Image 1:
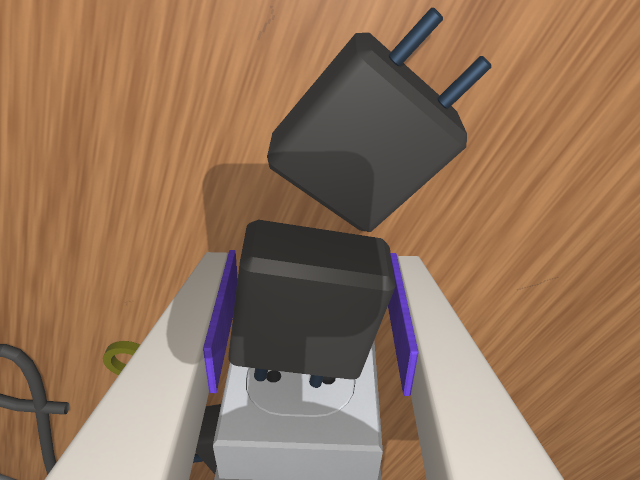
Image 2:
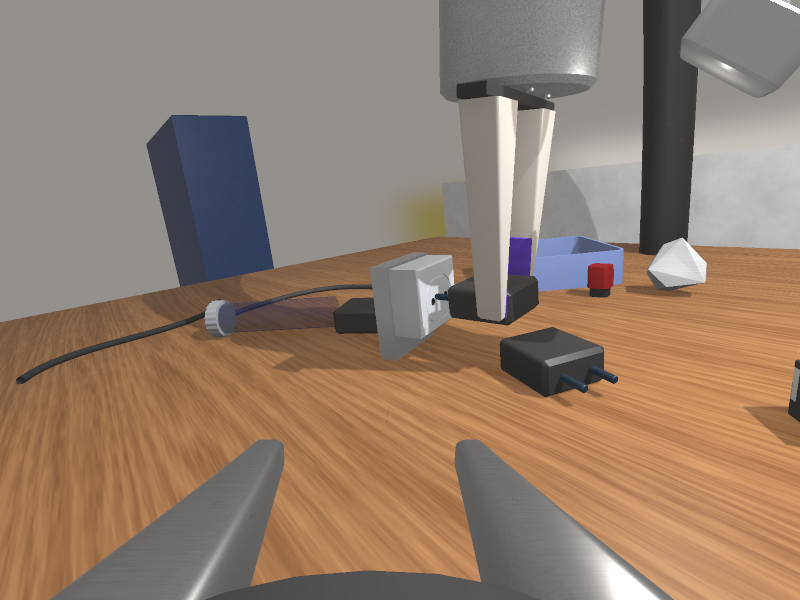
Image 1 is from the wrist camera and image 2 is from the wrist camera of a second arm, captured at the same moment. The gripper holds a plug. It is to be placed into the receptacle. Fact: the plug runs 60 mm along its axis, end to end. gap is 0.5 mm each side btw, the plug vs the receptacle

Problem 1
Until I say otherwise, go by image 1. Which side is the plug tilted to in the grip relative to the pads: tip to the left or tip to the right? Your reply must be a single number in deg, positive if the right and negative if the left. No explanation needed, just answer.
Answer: -9
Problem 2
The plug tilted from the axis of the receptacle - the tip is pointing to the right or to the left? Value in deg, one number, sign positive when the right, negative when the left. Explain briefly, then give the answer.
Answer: Tip at [287, 380]
50 mm back along its center line: [314, 275]
If it were straight, that would be at [284, 271]
The difference has a component of 29.4 px to the right
At about 3.56 px/mm, that's 29.4 / 3.56 = 8.3 mm
Its rear end leans asin(8.3 / 50) = 10° that way, so its tip points to the left
Answer: -10
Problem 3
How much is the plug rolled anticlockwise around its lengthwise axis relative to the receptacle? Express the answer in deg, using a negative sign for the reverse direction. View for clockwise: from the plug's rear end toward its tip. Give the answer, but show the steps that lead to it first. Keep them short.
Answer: Across its tip, its midline runs from [254, 376] to [321, 383]
Matched to the receptacle, that would run from [254, 375] to [321, 384]
So it's rolled about 1° anticlockwise
Answer: +1
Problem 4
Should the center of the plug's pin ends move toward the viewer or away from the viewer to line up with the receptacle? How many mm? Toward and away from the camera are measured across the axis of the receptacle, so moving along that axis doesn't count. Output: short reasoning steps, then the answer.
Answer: Image 1: tip at [287, 380], receptacle at [300, 377]
Image 2: tip at [444, 292], receptacle at [439, 298]
Let g be the gap along the axis, d the offset away from image 1's camera, and s the offset to the right in image 1
s ≈ -4.5 mm
In image 1 it looks -0.9 mm out along the axis: 0.59 g + 0.81 d + 0.02 s = -0.9
In image 2 it looks 3.3 mm out along the axis: 0.89 g + 0.17 d - 0.43 s = 3.3
Solving: g = 2.0 mm, d = -2.5 mm
Answer: Away, 2.5 mm
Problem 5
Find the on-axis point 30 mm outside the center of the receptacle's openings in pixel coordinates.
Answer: [300, 318]
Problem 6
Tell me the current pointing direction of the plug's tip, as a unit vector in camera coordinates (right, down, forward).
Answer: [-0.19, 0.77, 0.61]
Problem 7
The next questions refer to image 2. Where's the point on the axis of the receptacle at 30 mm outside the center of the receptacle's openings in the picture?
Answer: [480, 300]
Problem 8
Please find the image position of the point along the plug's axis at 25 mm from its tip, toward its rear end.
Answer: [475, 295]
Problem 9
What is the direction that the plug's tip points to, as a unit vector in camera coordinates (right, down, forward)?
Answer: [-0.74, -0.09, 0.67]
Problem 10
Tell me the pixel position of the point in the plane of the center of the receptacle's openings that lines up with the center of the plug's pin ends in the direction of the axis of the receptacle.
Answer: [441, 292]
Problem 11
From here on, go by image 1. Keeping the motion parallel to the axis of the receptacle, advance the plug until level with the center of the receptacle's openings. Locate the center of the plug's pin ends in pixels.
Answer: [287, 383]
